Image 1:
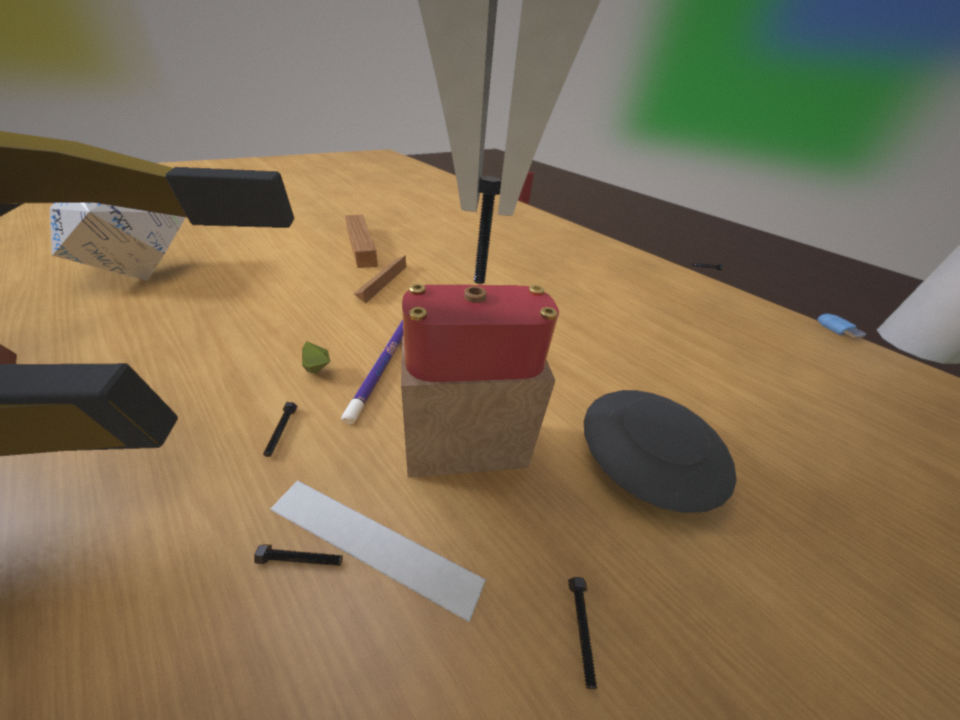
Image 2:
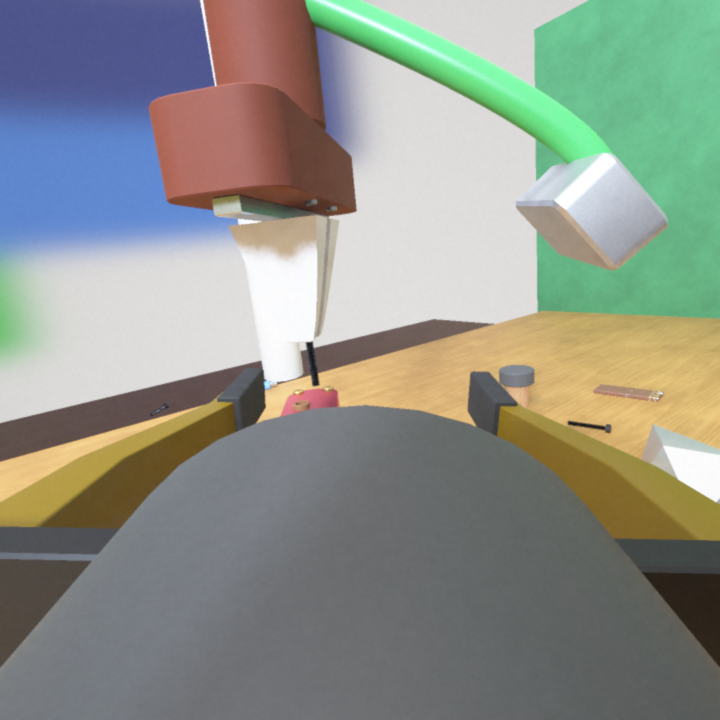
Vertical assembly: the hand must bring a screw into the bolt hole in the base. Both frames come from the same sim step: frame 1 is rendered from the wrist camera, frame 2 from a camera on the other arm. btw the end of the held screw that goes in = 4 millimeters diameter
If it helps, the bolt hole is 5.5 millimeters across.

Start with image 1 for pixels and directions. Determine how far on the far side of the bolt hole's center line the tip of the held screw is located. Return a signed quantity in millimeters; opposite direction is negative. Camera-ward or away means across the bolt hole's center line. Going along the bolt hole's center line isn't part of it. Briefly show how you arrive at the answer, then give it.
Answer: Image 1: tip at (479, 281), bolt hole at (475, 291)
Image 2: tip at (316, 385), bolt hole at (300, 403)
Let g be the gap along the axis, d the offset away from image 1's camera, and s the offset to the right in image 1
s ≈ 0.9 mm
In image 1 it looks 3.1 mm out along the axis: 0.87 g + 0.49 d = 3.1
In image 2 it looks 8.6 mm across the axis (right is positive): -0.95 d + 0.32 s = 8.6
Solving: g = 8.5 mm, d = -8.7 mm
So: -8.7

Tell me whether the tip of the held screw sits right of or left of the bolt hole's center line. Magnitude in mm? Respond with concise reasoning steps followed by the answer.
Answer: Tip at (479, 281), bolt hole at (475, 291)
Gap along the axis ≈ 8.4 mm
Pushed straight in, it lands at (477, 303)
Its miss has a component of 2.6 px right
Scale that way ≈ 2.78 px/mm
Offset = 2.6 / 2.78 = 0.9 mm
So: right, 0.9 mm

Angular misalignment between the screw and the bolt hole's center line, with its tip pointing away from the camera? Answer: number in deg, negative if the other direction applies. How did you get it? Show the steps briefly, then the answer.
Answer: If it were straight, the screw would be seen about 62° from end-on
It's seen about 64° from end-on
Its top leans 64 - 62 = 2° farther from the camera, so its tip points closer to the camera
So: -2
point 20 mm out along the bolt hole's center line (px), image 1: (480, 237)
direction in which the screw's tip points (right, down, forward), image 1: [-0.10, 0.77, 0.62]
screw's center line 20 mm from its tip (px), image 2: (309, 345)
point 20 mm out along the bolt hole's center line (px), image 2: (295, 364)
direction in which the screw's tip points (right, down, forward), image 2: [0.13, 0.97, 0.22]
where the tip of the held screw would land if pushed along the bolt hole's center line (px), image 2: (318, 401)

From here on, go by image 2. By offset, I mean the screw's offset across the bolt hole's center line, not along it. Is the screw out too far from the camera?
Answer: No

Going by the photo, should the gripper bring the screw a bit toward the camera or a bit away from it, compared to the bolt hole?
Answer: A bit away from the camera, 1.8 mm.
